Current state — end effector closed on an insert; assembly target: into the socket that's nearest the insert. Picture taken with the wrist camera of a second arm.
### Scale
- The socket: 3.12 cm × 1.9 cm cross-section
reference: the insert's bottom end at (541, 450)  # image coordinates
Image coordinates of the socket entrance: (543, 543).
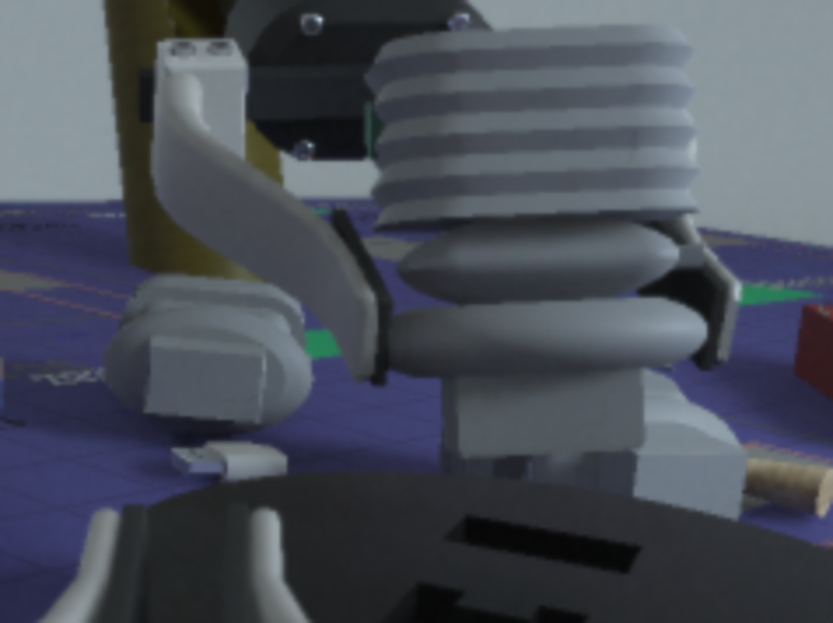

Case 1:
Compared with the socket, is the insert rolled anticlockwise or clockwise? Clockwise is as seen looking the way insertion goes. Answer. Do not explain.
anticlockwise
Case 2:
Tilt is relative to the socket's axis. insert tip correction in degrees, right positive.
-9.4
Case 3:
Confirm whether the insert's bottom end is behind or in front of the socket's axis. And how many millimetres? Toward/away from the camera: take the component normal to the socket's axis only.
Can't tell exactly from this view: probably between 6 mm in front and 4 mm behind. A closer look or another angle would help.
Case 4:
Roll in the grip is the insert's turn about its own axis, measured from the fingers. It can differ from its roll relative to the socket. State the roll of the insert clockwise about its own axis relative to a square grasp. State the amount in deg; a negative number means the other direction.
8.2
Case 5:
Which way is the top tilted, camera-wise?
Away from the camera.
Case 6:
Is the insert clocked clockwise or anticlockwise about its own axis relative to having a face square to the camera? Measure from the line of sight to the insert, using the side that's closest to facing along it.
anticlockwise
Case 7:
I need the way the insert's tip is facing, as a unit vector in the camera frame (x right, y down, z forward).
[0.04, 1.00, -0.01]
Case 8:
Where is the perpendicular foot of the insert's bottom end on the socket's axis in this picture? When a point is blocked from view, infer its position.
(554, 454)
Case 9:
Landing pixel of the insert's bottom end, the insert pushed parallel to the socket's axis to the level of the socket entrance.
(530, 538)
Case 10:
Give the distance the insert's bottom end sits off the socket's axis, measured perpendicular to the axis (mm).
3
